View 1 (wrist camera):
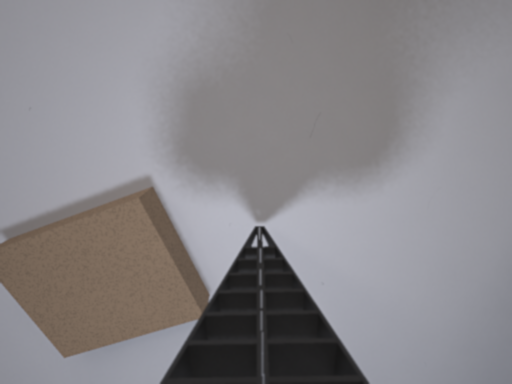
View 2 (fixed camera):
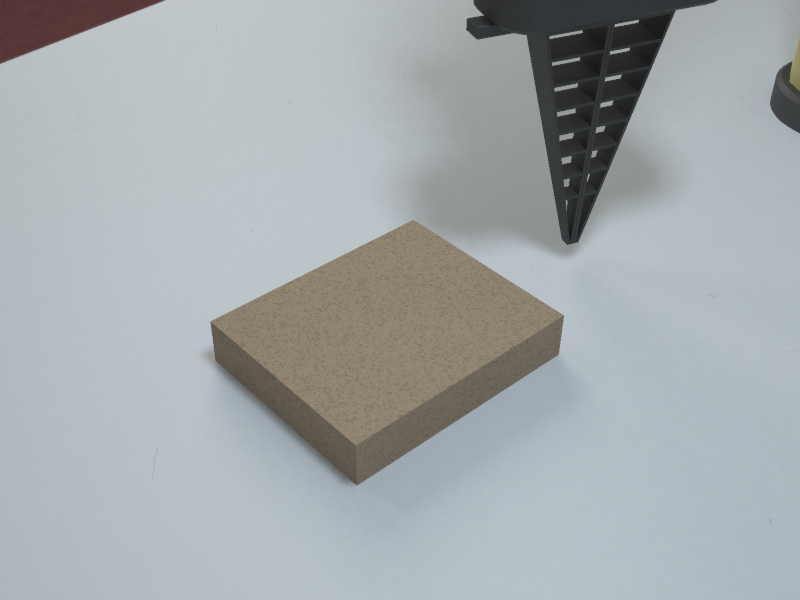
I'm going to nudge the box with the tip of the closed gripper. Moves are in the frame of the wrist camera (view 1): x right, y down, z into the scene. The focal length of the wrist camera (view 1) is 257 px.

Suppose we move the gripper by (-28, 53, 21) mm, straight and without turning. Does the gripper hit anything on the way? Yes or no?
No
